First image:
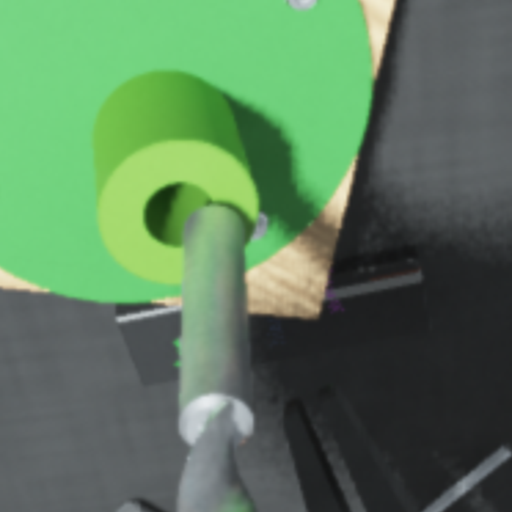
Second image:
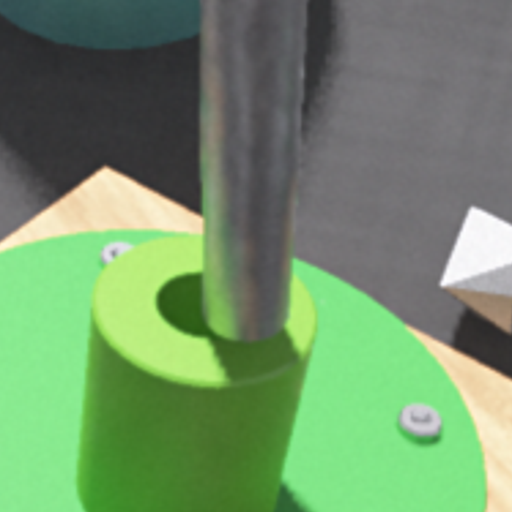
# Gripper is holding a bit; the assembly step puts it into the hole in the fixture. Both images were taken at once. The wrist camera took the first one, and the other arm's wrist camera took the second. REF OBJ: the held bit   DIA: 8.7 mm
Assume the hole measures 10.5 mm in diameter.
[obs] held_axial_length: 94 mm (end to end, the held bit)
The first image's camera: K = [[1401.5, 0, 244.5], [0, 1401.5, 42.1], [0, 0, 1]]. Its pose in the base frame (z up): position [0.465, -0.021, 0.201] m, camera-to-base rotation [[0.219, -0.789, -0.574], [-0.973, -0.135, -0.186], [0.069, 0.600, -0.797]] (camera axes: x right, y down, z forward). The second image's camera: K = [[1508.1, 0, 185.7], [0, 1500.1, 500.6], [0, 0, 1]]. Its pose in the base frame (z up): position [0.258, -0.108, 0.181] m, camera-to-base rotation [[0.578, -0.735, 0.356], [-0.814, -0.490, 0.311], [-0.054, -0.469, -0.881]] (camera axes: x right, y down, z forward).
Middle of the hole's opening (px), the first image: (179, 214)
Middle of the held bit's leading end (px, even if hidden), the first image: (214, 228)
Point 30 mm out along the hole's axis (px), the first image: (199, 327)
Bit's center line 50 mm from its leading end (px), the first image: (216, 476)
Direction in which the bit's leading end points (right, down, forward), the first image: [-0.03, -0.43, 0.90]
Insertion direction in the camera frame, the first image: [-0.13, -0.35, 0.93]
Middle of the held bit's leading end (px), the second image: (246, 316)
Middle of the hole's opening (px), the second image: (206, 304)
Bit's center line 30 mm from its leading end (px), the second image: (252, 56)
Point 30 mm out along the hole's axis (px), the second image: (249, 43)
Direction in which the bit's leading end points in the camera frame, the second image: [0.01, 0.64, 0.77]
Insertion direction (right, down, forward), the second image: [-0.11, 0.66, 0.74]
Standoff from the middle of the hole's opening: 1.8 mm
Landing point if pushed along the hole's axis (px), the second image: (243, 330)
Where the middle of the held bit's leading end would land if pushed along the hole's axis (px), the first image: (212, 222)
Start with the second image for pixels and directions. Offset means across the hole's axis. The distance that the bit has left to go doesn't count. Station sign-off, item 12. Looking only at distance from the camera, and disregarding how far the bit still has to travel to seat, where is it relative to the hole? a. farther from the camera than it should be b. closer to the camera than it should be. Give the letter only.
b
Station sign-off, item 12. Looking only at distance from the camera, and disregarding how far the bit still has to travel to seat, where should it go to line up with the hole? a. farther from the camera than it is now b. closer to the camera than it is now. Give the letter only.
a
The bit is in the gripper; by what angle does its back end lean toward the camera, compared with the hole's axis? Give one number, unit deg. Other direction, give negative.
+3
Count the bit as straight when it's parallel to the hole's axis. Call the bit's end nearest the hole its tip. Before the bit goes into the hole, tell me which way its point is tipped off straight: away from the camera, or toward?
Away
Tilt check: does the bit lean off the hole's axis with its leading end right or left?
Right
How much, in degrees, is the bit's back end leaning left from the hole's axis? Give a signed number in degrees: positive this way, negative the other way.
+7
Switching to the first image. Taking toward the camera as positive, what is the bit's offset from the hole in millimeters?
-2.3 mm
